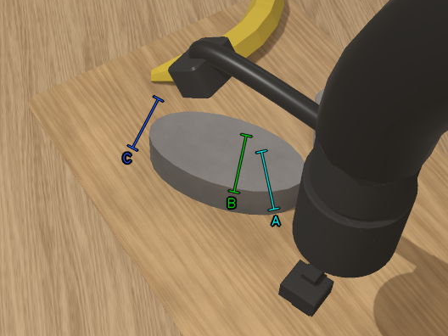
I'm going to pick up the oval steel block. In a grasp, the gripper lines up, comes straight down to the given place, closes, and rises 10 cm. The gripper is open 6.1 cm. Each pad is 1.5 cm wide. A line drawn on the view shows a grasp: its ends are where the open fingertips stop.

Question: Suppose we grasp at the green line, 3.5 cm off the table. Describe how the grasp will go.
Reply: A finger hits the oval steel block on the way in.
